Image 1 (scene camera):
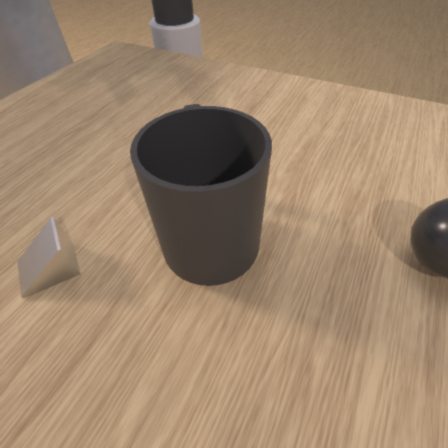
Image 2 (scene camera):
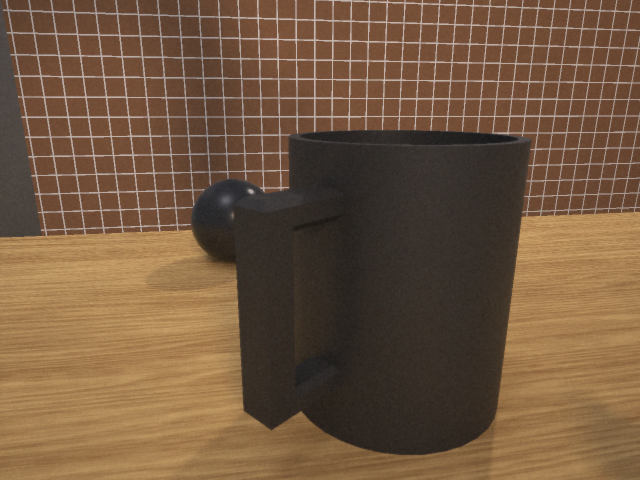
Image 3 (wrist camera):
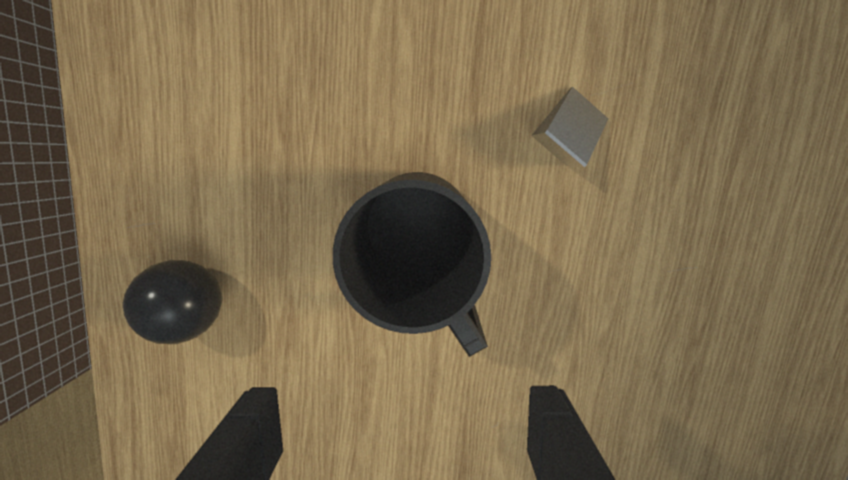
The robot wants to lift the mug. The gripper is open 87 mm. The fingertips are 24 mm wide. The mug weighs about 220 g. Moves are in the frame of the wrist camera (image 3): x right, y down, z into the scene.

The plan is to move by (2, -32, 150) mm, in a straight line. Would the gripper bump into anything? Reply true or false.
true
